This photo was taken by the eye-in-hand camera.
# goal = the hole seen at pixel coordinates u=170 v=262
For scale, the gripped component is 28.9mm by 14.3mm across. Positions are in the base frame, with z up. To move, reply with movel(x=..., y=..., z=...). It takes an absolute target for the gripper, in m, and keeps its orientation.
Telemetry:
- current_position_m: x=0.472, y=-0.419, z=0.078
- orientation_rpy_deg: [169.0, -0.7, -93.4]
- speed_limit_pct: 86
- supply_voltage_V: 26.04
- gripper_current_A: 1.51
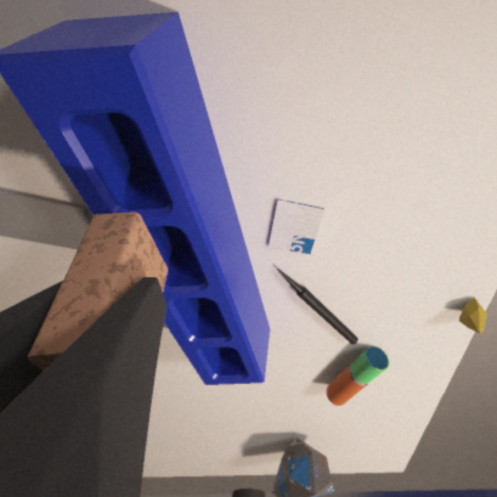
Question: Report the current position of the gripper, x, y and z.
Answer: x=0.472, y=-0.419, z=0.078
